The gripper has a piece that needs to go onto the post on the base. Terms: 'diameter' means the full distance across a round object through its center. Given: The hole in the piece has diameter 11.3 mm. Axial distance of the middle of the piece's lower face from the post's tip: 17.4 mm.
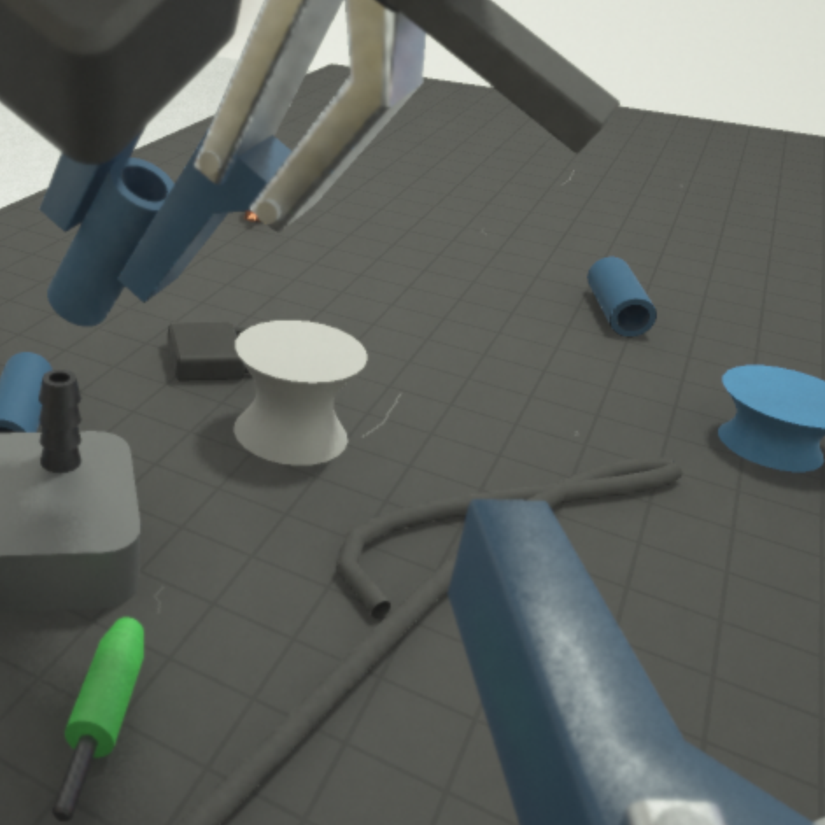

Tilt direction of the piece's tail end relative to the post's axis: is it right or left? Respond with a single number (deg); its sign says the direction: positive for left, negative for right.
-21
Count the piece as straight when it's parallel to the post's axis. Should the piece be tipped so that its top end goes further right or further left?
left
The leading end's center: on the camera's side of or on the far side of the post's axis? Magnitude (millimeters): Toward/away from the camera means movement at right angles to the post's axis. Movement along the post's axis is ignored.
far side, 8 mm
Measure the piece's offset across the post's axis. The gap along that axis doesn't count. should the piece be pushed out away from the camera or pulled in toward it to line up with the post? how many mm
pulled in toward the camera, 8 mm
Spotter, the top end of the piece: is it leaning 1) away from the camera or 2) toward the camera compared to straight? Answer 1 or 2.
2
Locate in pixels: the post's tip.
(59, 377)
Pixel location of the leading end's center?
(77, 301)
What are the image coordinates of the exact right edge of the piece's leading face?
(107, 309)
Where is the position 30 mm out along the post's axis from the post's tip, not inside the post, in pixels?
(57, 267)
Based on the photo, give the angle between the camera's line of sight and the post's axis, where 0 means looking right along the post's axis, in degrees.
60°
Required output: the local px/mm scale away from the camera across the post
2.0
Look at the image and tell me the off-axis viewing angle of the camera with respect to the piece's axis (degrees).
47°
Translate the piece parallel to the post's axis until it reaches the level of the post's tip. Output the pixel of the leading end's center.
(77, 362)
